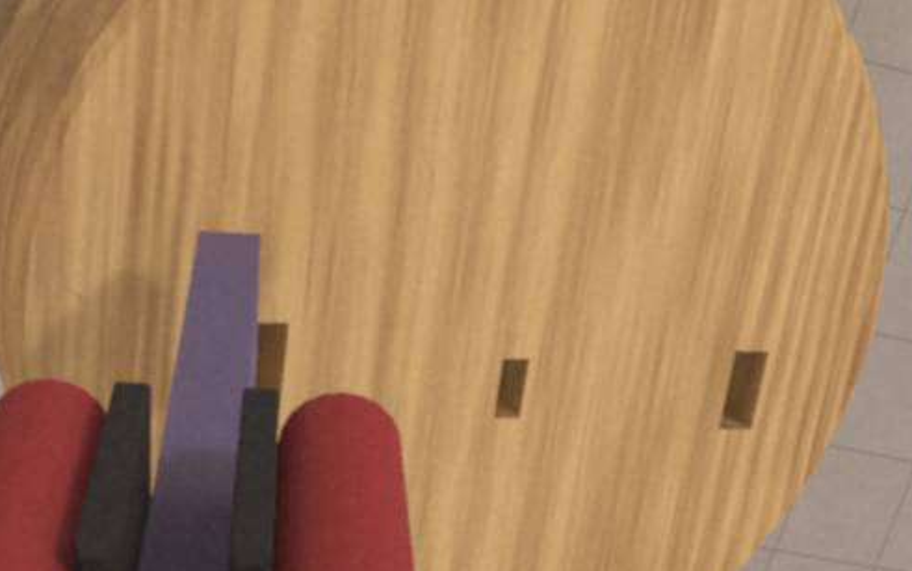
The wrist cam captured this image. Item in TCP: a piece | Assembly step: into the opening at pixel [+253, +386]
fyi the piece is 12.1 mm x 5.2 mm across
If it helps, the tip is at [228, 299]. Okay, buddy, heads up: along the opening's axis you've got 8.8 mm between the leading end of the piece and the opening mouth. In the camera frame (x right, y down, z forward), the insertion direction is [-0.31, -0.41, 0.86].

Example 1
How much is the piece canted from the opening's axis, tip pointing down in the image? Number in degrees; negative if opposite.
-3.3
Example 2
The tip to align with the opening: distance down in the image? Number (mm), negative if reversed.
12
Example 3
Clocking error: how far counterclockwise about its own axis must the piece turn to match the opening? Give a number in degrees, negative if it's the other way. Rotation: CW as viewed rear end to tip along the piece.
-4.2
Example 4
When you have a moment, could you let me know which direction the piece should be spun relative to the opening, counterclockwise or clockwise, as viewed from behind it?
Clockwise
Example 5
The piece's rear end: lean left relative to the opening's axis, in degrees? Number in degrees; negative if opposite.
16.1
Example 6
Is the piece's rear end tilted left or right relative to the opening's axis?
left
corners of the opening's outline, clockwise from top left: [229, 321], [289, 323], [275, 447], [218, 447]
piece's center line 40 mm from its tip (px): [201, 524]
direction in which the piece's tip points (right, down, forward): [-0.03, -0.49, 0.87]
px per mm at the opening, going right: 10.3
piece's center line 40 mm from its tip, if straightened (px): [370, 480]
